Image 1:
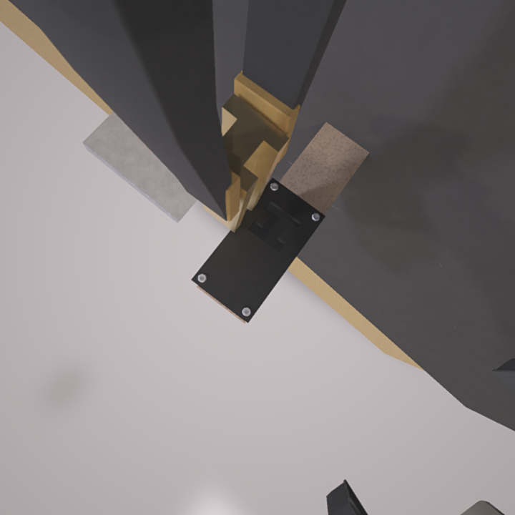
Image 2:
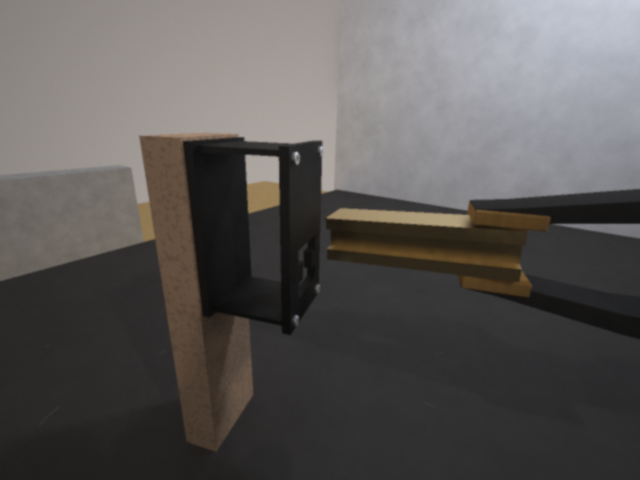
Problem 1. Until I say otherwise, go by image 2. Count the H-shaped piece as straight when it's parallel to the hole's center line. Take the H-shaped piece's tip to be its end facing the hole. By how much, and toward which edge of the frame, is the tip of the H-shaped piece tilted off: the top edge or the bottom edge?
2° toward the bottom edge
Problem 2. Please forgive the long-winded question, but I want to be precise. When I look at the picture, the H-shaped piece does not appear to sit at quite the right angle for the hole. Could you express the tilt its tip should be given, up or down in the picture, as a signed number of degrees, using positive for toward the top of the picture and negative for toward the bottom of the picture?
+2°
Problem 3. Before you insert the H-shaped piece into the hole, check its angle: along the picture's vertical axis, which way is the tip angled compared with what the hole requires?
Down
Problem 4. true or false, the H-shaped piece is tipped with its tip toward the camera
false
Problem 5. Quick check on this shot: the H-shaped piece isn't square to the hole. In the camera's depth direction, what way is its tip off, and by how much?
Away from the camera, 7°
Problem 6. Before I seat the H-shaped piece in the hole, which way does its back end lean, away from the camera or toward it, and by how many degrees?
Toward the camera, by 7 degrees.
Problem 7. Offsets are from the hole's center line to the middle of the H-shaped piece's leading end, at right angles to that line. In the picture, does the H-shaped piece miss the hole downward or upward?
It misses upward in the picture.
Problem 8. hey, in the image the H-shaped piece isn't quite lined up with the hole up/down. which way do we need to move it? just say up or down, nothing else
down
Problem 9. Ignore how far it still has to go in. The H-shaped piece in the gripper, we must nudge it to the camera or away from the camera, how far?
To the camera, 26 mm.
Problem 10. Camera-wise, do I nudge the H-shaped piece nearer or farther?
nearer
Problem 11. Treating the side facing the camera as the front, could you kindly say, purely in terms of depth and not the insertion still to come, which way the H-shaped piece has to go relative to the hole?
Toward the front
